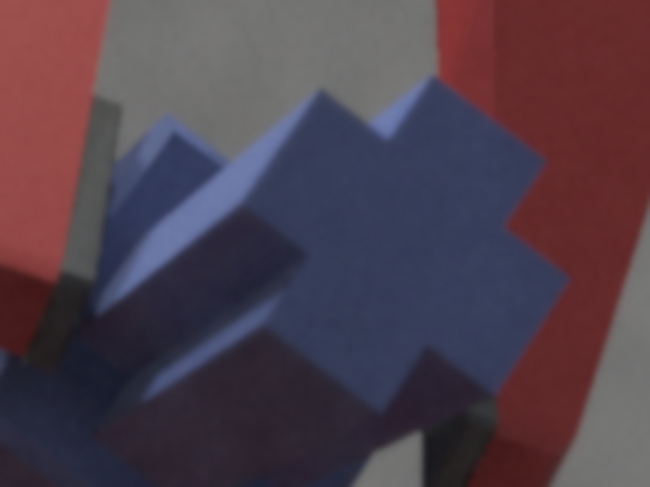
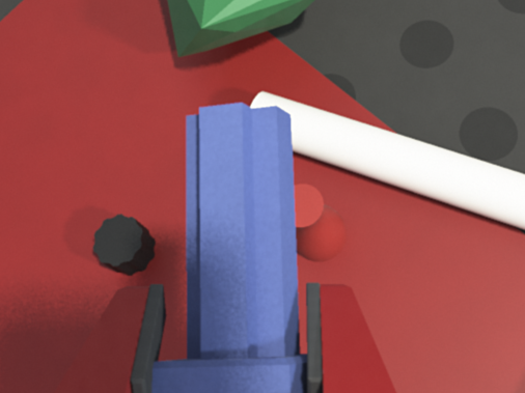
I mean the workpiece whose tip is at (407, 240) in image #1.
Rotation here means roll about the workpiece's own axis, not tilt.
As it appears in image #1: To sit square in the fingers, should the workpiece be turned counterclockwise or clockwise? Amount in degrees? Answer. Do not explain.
Counterclockwise, 17.8°
